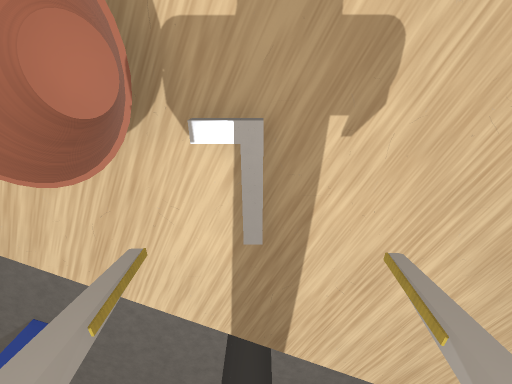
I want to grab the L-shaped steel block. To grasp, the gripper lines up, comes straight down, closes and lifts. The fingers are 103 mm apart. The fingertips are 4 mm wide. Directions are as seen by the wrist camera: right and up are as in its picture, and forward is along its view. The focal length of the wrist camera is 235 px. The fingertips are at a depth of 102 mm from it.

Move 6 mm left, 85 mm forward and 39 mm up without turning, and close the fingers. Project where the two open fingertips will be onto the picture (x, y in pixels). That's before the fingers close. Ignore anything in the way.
[188, 175] and [318, 176]

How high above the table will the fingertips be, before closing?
13 mm

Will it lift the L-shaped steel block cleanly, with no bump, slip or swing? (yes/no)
no

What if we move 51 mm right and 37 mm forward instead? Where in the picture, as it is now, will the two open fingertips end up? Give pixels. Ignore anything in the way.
[261, 235] and [437, 238]

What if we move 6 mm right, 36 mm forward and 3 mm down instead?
[184, 241] and [360, 244]
